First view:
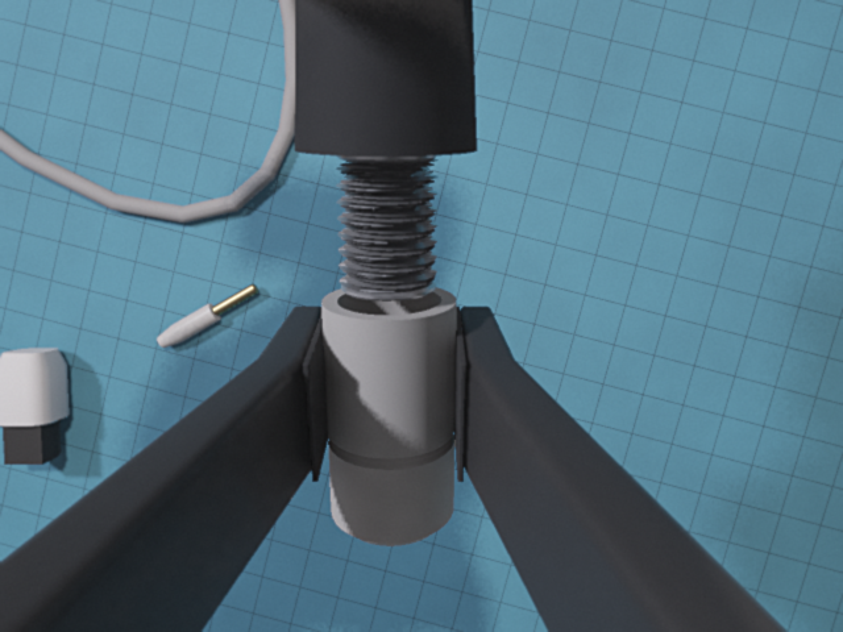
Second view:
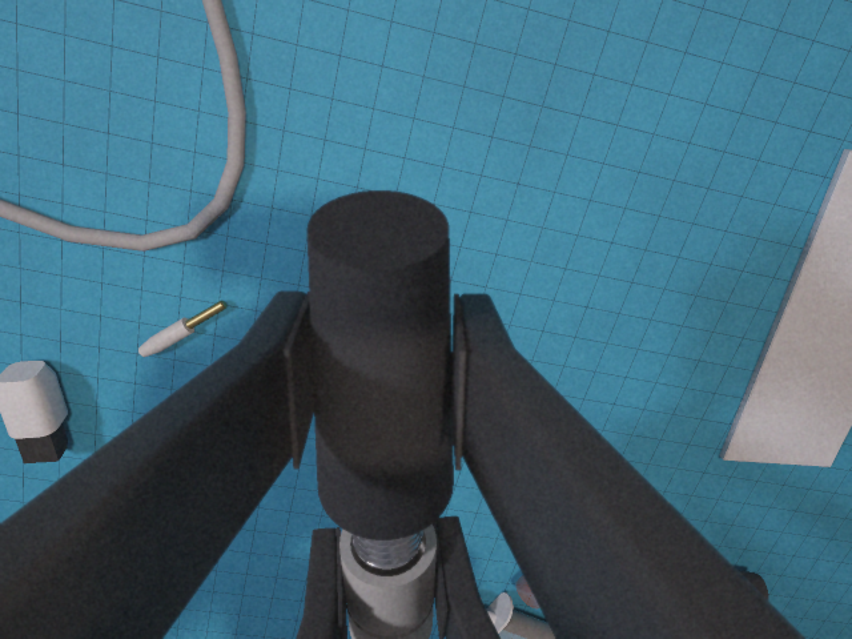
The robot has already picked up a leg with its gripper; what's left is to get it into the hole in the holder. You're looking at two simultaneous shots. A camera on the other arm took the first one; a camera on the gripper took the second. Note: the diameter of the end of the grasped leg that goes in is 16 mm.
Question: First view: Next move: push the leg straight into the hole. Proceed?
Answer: Yes. It's lined up and straight, so push it straight in.
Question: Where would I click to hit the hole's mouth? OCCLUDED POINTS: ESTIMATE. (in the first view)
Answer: (389, 299)
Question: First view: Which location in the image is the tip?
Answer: (388, 288)
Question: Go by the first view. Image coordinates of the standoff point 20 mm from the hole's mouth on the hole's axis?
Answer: (387, 176)
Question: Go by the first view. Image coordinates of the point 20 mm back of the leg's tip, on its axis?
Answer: (386, 163)
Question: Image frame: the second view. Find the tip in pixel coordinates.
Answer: (387, 538)
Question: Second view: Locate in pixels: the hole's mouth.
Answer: (388, 541)
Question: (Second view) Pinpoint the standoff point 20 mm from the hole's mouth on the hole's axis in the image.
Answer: (386, 488)
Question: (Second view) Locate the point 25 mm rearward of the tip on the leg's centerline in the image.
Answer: (385, 470)
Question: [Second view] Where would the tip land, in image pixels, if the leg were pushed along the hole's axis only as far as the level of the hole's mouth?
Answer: (387, 542)
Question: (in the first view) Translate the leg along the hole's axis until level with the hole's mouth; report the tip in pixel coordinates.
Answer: (388, 300)
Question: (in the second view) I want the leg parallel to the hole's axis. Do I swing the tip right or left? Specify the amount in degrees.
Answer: 0 degrees
